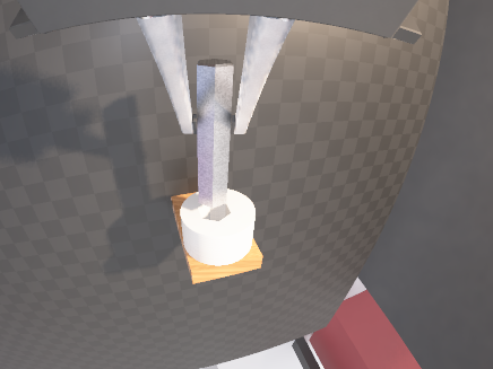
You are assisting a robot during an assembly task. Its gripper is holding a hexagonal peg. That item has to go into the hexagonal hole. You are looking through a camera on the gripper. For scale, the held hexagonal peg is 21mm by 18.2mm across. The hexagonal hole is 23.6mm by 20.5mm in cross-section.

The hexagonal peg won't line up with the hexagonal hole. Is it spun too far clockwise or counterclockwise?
It's spun 16° too far clockwise.

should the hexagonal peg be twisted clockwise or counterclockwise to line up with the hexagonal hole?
counterclockwise
